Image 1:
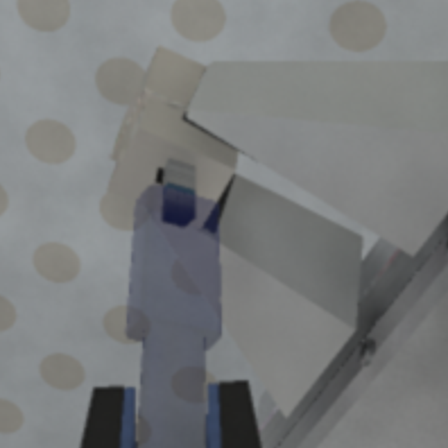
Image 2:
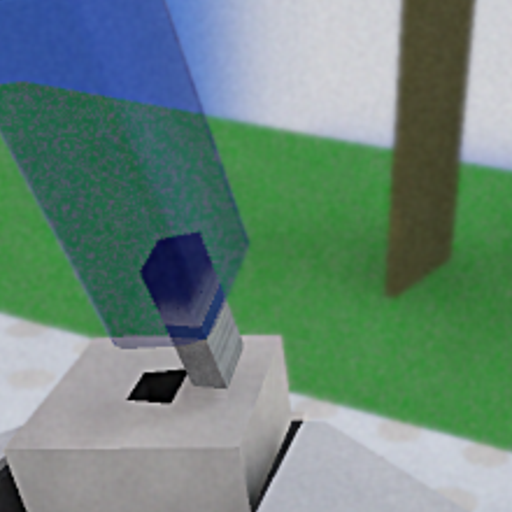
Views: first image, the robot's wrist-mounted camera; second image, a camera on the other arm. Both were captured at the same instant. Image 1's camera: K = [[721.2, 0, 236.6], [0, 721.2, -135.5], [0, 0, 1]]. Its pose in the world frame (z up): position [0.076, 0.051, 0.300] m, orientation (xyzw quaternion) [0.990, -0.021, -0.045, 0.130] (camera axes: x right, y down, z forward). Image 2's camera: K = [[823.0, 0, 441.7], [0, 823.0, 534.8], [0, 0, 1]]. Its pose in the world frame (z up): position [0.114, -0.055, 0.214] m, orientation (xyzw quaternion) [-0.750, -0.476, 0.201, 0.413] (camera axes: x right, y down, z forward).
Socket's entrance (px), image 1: (170, 180)
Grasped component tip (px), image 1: (178, 166)
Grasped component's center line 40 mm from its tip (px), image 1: (172, 413)
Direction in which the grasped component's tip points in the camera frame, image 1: [-0.05, -0.54, 0.84]
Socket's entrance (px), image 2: (158, 385)
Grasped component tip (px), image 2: (218, 368)
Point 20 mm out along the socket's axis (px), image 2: (95, 127)
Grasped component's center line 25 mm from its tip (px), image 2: (78, 45)
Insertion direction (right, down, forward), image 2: [0.01, 0.80, 0.60]
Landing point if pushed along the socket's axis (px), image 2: (221, 383)
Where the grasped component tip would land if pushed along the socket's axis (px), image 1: (179, 161)
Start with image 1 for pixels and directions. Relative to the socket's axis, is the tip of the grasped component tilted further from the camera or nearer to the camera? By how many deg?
Nearer, 10°
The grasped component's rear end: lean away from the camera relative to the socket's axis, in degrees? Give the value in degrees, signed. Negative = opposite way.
10
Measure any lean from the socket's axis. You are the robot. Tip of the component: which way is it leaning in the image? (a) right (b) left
b
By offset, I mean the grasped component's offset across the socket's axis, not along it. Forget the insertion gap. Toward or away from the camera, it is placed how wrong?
Too much toward the camera
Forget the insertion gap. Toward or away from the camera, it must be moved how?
Away from the camera
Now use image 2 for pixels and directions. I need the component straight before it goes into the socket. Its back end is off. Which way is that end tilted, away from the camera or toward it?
Toward the camera.
